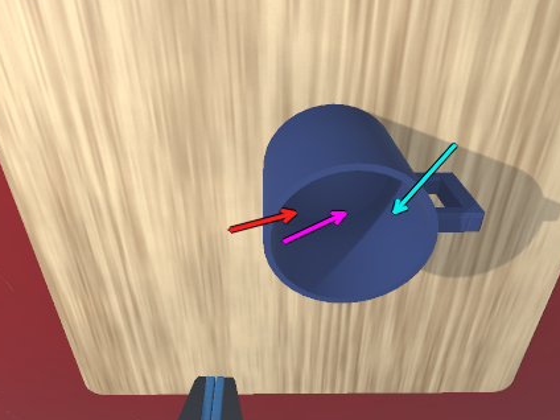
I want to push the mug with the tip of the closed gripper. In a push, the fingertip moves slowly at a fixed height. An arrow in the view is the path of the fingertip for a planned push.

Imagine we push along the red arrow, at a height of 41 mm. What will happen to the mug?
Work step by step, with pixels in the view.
The push goes from (231, 229) to (294, 213).
In the view, it goes mostly right.
The center of mass is at (345, 192). Projected to the push's height, it's at (348, 201).
The push's line passes through the center of mass.
Pushing right, through the center of mass, slides it with almost no turn.
Answer: It slides along with almost no turn.
